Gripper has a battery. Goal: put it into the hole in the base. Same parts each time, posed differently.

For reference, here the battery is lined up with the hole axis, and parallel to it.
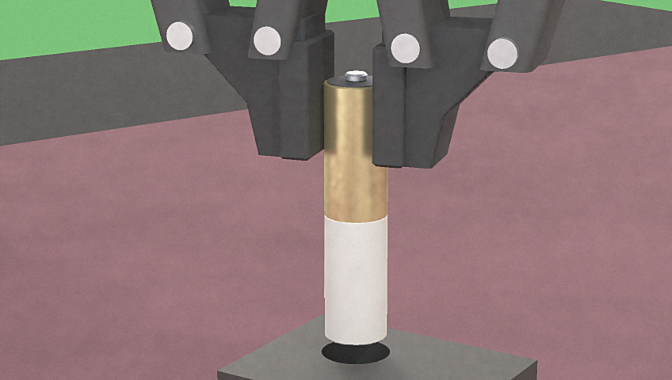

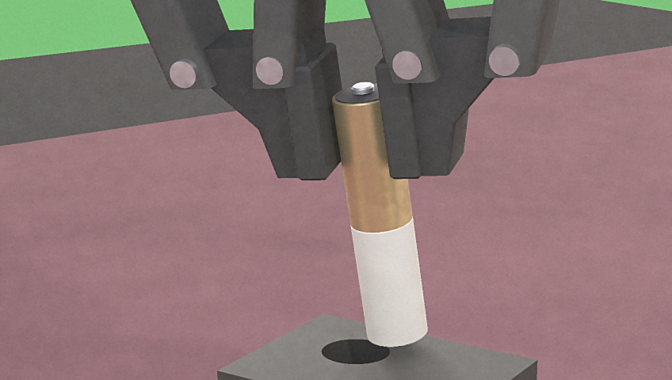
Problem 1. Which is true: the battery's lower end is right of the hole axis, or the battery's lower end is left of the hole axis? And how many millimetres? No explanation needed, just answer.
7.1 mm right
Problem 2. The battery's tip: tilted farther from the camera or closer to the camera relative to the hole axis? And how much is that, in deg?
6 degrees farther
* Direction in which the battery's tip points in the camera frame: [0.14, 0.92, 0.36]

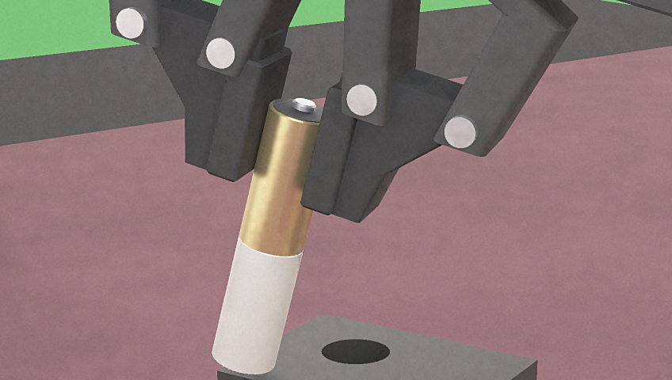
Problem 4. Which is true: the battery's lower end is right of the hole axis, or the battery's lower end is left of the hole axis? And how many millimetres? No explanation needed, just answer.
18.8 mm left
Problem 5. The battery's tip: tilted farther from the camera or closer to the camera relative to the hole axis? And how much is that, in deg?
6 degrees farther
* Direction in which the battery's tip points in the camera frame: [-0.23, 0.91, 0.34]

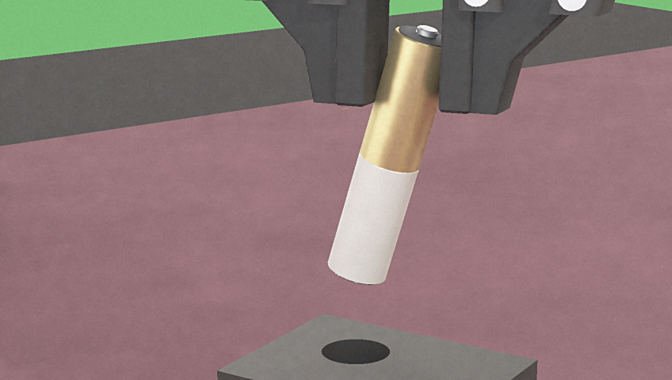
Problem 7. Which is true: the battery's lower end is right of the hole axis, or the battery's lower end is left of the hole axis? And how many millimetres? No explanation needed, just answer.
0.1 mm right
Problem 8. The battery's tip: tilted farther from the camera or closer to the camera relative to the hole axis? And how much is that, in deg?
5 degrees farther
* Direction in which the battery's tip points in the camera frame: [-0.26, 0.90, 0.34]

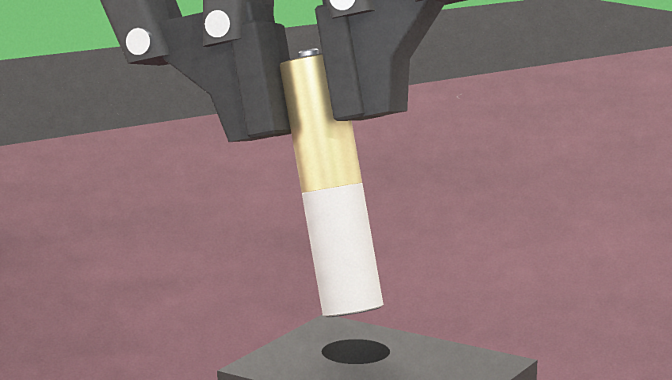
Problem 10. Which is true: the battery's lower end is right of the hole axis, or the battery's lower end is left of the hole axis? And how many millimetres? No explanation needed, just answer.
0.4 mm left
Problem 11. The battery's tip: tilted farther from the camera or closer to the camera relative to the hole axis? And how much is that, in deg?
16 degrees closer
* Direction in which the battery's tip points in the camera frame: [0.17, 0.99, -0.01]

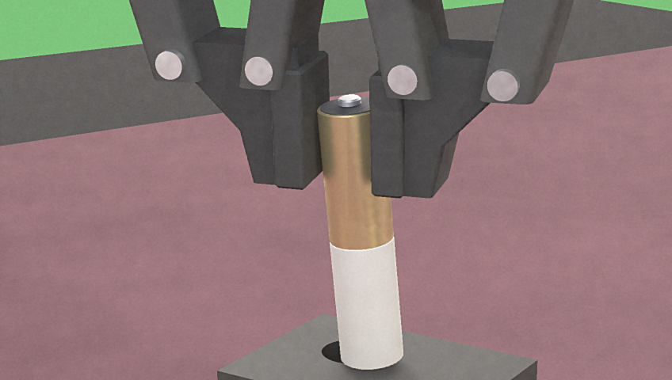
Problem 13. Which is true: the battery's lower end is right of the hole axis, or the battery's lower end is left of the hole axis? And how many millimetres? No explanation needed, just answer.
2.8 mm right
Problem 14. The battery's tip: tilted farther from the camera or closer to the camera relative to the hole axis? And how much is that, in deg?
4 degrees farther
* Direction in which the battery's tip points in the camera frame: [0.09, 0.94, 0.33]

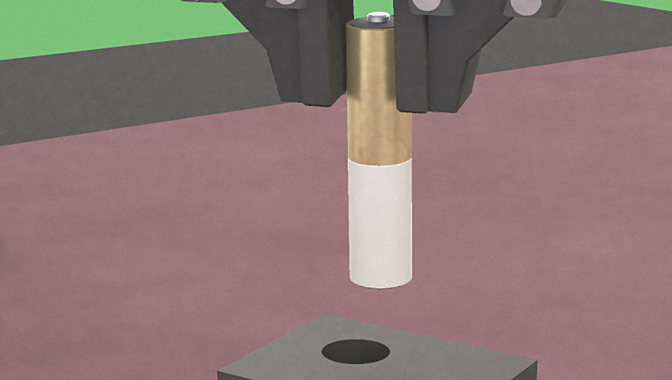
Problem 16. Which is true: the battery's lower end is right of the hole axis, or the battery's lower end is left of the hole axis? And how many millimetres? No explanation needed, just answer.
4.2 mm right
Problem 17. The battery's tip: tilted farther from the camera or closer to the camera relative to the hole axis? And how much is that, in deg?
2 degrees farther
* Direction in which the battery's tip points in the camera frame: [0.02, 0.95, 0.30]

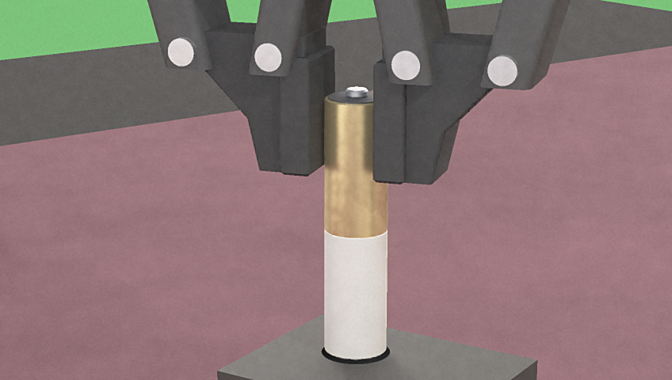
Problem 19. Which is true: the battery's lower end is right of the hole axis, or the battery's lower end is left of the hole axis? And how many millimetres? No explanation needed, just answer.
0.1 mm left
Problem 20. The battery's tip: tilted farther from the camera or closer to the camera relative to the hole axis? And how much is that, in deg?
0 degrees
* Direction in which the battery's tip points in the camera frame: [0.00, 0.96, 0.26]
